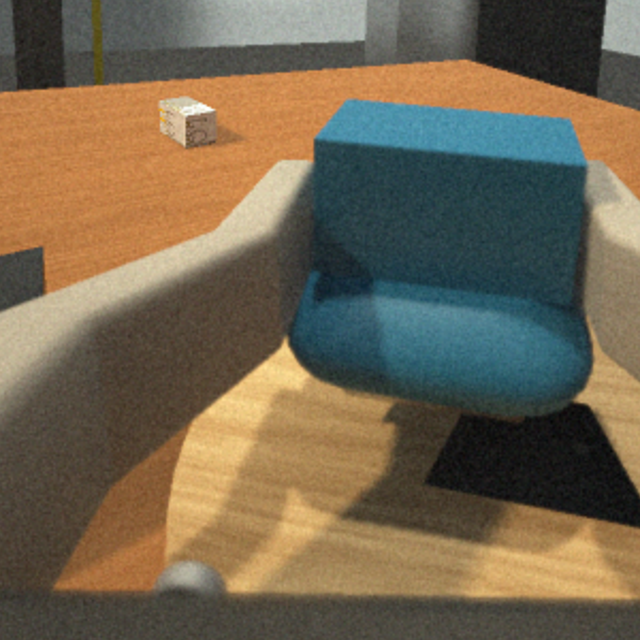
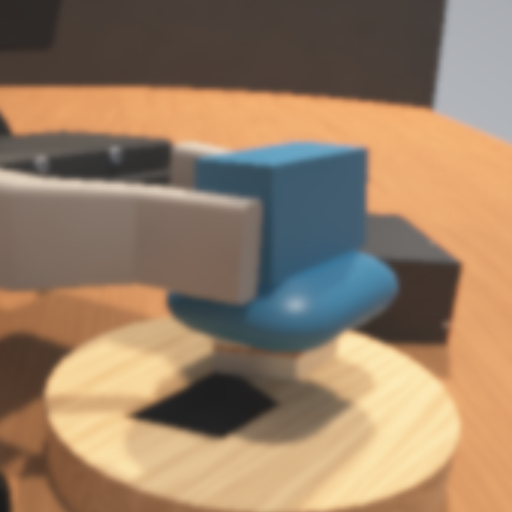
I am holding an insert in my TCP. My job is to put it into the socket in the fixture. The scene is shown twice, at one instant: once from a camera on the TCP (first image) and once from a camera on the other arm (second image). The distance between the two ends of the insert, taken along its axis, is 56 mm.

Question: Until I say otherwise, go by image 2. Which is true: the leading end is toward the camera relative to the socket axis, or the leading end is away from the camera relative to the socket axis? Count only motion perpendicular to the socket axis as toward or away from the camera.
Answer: Away

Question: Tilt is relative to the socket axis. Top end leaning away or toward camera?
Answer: away

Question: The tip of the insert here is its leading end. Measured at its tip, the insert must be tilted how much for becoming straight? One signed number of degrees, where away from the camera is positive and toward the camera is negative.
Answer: +2°

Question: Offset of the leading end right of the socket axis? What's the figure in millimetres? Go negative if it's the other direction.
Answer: 17

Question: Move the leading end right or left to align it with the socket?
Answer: Left

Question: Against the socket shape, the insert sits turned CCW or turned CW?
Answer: CCW

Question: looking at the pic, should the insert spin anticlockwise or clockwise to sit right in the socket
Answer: clockwise

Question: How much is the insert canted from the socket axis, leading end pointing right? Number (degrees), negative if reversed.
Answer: 4
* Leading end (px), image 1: (437, 366)
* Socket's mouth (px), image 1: (534, 444)
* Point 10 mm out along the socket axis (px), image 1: (538, 400)
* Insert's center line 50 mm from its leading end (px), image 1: (450, 154)
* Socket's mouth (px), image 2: (214, 404)
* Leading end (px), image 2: (284, 359)
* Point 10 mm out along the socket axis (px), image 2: (216, 369)
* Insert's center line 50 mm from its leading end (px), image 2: (287, 173)
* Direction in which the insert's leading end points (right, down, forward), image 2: [-0.01, 0.89, 0.45]
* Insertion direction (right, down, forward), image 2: [-0.08, 0.87, 0.49]
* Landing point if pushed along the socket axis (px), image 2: (281, 385)
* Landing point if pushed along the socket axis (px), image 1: (435, 399)
